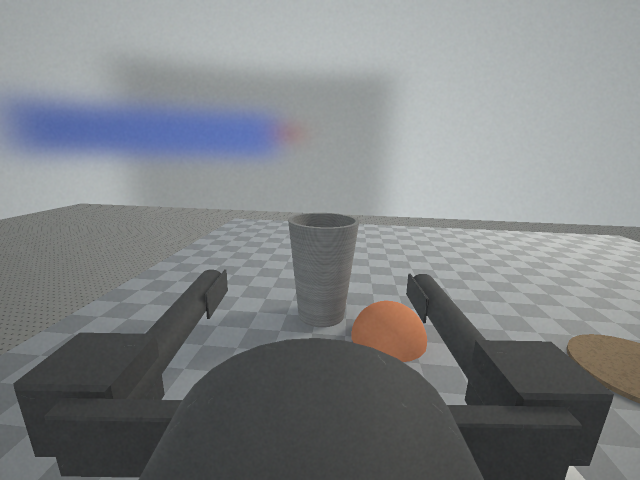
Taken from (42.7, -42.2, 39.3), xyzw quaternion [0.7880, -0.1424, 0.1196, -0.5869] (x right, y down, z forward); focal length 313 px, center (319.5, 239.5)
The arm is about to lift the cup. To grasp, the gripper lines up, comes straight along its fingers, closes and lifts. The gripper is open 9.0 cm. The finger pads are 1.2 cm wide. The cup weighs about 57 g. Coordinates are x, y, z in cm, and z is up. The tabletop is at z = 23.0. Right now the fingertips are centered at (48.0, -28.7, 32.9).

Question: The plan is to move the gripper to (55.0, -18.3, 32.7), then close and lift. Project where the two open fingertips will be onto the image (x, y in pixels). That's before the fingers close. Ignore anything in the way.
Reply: (298, 226) and (400, 228)

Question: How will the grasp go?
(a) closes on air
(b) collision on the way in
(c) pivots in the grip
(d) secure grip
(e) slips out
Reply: b
